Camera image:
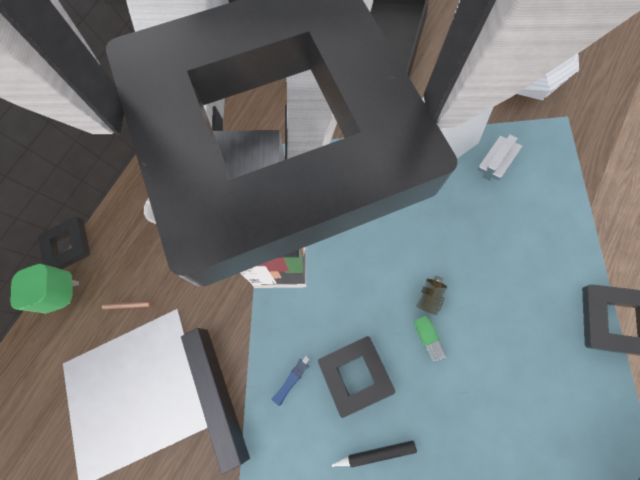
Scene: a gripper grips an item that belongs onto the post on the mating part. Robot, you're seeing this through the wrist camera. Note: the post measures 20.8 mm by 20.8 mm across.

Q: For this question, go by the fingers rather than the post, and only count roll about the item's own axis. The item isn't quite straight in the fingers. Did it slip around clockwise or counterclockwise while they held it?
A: It slipped around counterclockwise, 21 degrees.
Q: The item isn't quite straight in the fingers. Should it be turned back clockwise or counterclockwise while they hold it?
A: It should be turned back clockwise, 21 degrees.
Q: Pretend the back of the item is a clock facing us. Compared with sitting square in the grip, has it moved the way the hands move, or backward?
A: It has moved backward, 21°.
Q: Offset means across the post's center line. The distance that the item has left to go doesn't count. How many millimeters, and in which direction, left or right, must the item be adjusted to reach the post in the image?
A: 11.5 mm, left
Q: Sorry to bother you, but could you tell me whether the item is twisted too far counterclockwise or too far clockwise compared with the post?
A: Counterclockwise
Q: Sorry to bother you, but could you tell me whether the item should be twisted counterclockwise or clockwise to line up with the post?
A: Clockwise
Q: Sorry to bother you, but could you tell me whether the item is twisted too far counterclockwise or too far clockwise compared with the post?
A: Counterclockwise
